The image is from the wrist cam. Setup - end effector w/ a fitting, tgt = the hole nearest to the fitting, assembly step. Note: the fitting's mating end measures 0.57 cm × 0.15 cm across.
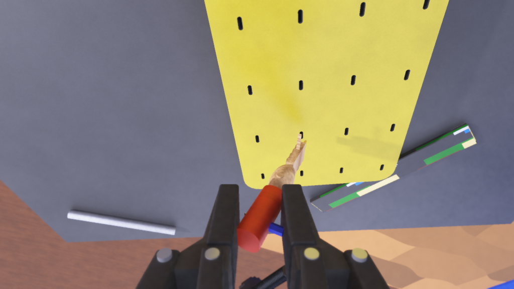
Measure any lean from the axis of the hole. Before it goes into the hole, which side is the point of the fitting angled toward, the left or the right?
It's angled toward the right.
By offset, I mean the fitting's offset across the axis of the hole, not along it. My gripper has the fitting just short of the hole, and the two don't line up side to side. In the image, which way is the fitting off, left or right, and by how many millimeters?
Right, 1.5 mm
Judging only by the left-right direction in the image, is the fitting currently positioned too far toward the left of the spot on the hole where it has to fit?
No
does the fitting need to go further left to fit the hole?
yes
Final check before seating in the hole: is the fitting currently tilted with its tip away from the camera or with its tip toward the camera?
It is tilted with its tip 14° away from the camera.
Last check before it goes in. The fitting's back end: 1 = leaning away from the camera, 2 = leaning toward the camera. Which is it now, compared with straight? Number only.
2
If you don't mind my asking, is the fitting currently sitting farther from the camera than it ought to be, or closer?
closer
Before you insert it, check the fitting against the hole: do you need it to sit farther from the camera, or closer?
Farther
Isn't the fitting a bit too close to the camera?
Yes
